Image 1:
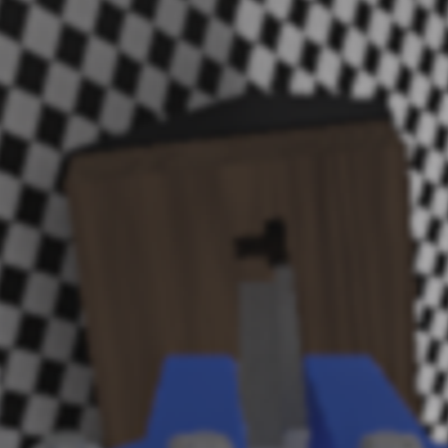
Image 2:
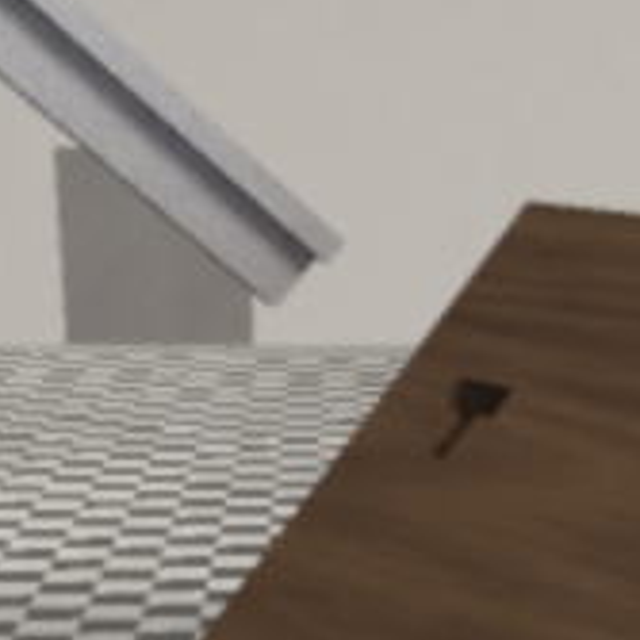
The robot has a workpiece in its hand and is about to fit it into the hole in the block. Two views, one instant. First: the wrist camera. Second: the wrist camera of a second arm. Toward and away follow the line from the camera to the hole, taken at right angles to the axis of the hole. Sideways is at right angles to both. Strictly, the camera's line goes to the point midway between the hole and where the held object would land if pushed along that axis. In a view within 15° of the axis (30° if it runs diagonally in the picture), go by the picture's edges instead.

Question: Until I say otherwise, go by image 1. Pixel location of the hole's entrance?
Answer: [260, 245]
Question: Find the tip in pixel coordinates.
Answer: [265, 291]
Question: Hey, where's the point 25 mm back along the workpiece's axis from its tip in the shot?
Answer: [267, 342]
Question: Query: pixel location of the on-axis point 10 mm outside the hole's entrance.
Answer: [264, 260]
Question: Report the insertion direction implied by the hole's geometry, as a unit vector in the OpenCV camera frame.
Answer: [-0.01, -0.40, 0.92]
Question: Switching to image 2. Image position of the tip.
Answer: [297, 269]
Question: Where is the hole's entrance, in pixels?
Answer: [459, 419]
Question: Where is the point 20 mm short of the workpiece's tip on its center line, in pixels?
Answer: [148, 138]
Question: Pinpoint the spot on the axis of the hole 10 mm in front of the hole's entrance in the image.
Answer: [399, 360]
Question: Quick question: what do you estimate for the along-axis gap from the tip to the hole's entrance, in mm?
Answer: 26
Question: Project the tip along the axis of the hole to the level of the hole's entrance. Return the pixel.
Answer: [457, 427]
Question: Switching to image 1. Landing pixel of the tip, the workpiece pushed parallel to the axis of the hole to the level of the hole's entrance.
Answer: [255, 249]
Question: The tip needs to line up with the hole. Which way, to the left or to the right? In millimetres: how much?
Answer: 1 mm right
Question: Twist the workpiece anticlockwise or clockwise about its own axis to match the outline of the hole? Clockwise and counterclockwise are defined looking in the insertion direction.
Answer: anticlockwise
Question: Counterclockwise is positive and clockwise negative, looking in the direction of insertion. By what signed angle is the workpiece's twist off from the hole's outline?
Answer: -6°
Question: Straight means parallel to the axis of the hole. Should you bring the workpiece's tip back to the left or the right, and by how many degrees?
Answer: The left, 3°
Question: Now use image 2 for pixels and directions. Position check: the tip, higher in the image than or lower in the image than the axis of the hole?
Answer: lower
